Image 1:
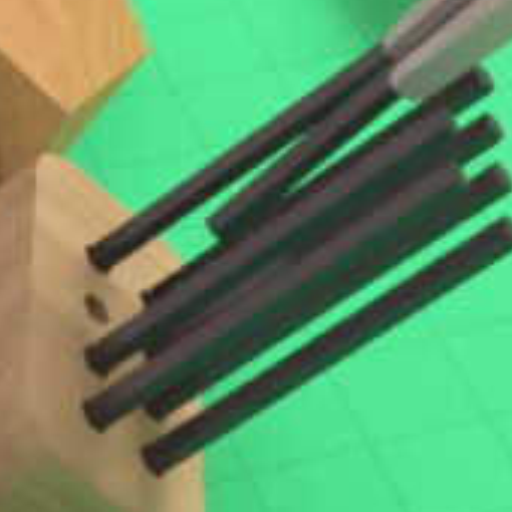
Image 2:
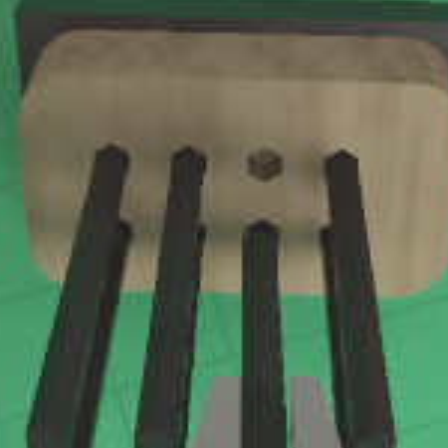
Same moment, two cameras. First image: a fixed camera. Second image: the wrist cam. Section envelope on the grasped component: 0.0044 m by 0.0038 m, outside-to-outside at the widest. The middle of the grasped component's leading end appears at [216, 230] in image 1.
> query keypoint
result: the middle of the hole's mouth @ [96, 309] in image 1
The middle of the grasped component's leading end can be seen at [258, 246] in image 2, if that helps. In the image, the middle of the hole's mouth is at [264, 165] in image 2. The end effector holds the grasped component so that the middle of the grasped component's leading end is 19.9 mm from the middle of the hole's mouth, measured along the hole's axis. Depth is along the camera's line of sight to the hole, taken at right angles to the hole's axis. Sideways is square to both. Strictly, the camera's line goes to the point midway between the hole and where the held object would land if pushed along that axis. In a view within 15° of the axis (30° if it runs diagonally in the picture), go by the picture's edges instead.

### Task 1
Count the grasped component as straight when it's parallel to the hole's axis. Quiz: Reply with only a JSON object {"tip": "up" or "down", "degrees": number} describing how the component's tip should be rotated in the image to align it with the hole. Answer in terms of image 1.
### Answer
{"tip": "up", "degrees": 5}
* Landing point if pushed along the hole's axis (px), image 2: [259, 164]
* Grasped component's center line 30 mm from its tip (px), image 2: [263, 393]
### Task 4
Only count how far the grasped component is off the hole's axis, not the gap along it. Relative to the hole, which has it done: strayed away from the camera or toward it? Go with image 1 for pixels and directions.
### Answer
toward
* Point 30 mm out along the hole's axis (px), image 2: [264, 296]
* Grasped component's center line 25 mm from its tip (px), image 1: [365, 106]
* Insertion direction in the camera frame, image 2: [0.02, -0.58, 0.82]
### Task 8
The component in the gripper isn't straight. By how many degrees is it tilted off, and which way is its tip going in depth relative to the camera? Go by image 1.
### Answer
2°, tip away from the camera
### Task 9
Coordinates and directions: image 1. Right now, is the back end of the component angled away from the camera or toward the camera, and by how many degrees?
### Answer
Toward the camera, 2 degrees
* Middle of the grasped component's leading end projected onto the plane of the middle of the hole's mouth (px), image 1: [96, 313]
